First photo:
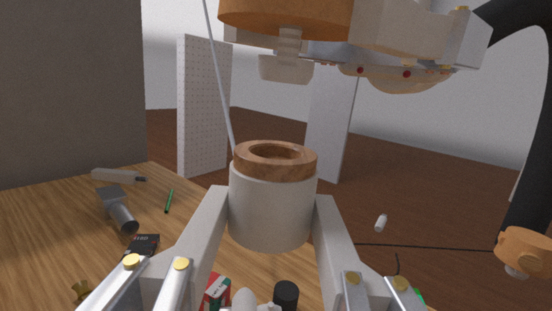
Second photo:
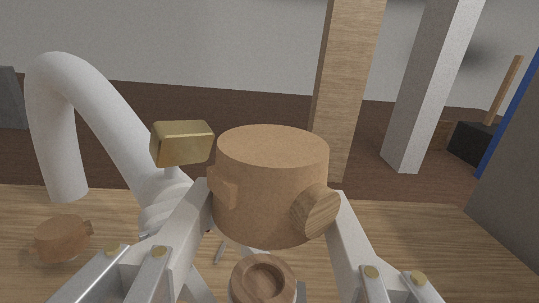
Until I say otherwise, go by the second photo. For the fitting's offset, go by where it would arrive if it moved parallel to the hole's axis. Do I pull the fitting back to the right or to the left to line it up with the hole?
right

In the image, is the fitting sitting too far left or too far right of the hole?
Left

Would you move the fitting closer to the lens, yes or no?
Yes

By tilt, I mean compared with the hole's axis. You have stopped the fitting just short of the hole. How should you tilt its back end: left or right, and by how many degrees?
Right, 2.3°

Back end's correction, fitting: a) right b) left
a

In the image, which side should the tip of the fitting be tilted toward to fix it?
Left
